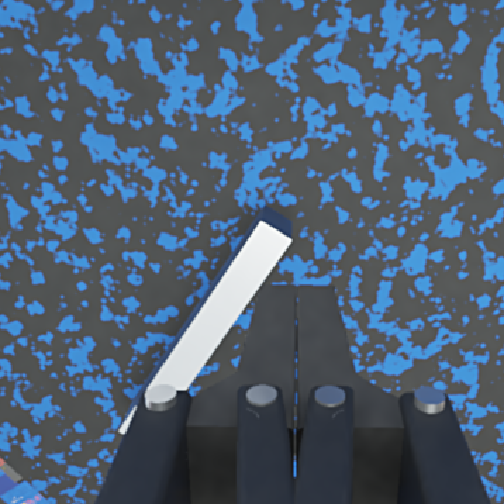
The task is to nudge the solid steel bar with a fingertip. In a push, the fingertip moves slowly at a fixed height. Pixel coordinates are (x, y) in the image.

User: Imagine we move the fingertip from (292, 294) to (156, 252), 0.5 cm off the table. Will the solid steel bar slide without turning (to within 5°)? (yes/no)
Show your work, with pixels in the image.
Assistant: In the image, it goes mostly left.
The center of mass is at (203, 328). Projected to the push's height, it's at (206, 320).
The push's line passes above the center of mass.
Pushing left, above the center of mass, turns it counterclockwise.
Answer: no
